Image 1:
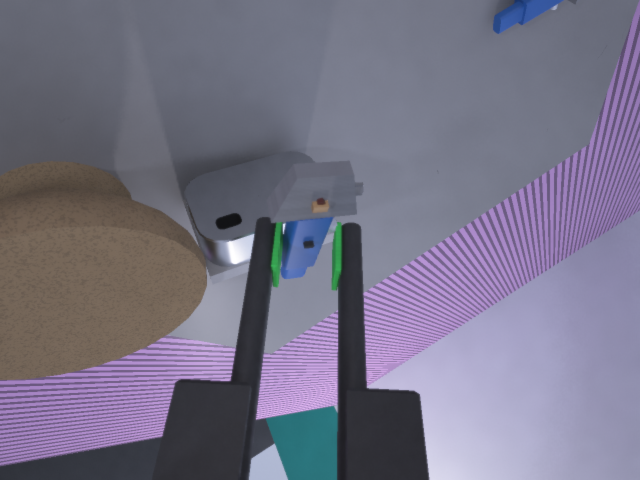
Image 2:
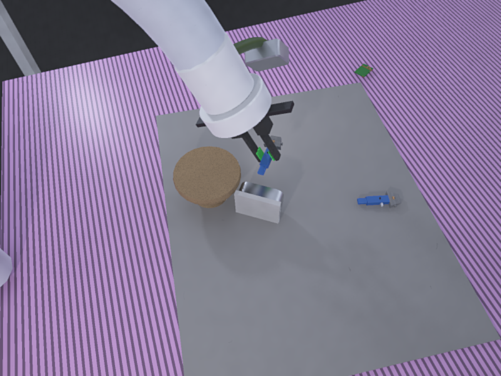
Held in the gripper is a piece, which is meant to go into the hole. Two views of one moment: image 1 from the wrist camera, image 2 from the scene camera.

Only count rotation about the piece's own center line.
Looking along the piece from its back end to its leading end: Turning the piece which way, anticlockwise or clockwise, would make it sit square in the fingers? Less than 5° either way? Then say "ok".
clockwise
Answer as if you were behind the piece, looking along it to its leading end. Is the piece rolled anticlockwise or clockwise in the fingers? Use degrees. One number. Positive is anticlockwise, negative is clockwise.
16
